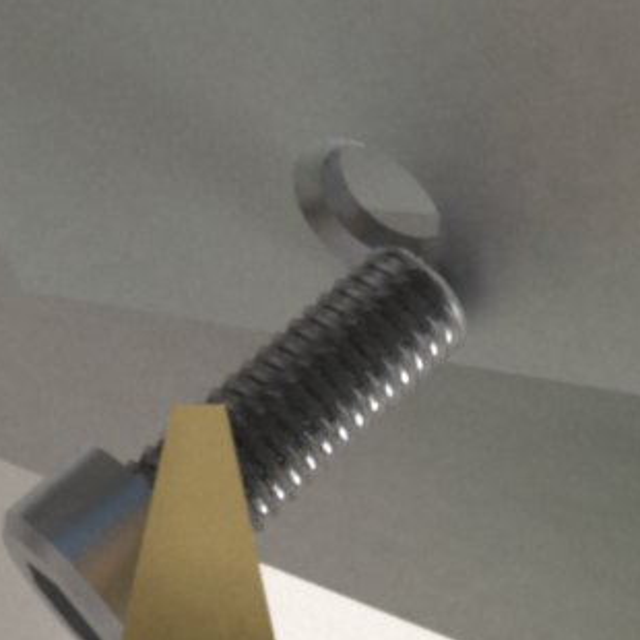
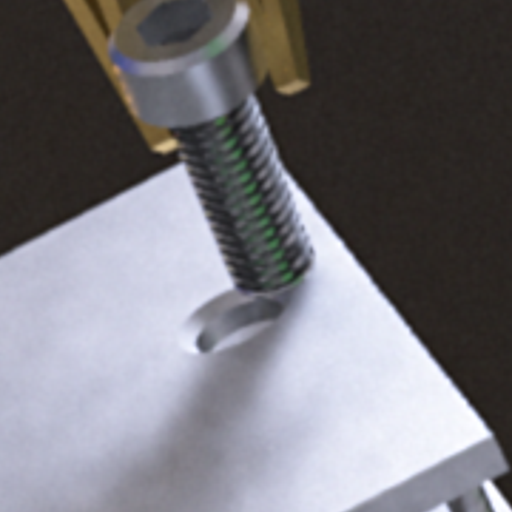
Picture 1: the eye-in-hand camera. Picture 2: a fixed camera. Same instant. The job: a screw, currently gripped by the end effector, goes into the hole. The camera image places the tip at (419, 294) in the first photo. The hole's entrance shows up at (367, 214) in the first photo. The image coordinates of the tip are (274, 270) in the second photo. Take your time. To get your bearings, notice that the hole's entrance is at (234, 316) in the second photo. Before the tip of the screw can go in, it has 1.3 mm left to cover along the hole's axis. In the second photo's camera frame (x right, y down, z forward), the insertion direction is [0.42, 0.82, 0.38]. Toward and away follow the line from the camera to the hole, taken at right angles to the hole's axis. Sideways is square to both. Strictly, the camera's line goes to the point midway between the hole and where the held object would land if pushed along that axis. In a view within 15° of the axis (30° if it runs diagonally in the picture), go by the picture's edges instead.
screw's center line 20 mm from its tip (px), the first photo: (262, 436)
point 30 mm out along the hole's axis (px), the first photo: (161, 433)
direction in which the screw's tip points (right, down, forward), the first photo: [0.72, -0.59, 0.35]
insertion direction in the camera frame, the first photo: [0.60, -0.59, 0.53]
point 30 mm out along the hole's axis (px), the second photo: (140, 125)
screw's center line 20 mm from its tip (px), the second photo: (228, 154)
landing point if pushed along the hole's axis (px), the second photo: (278, 278)
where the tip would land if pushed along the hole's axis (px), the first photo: (427, 285)

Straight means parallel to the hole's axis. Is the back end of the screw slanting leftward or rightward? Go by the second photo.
It slants rightward.

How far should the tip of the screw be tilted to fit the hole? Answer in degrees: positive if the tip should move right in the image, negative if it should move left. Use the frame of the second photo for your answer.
+3.1°

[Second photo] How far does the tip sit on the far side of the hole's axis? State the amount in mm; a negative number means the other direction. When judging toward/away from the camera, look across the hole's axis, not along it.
4

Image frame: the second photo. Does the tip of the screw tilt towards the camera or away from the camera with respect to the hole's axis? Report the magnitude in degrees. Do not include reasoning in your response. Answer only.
12.0 degrees away

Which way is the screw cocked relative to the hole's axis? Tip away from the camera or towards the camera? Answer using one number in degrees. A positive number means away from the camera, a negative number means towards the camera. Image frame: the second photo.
12.0

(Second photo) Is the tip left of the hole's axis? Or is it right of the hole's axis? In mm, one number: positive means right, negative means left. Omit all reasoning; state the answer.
7

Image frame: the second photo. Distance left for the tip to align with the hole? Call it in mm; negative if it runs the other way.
7
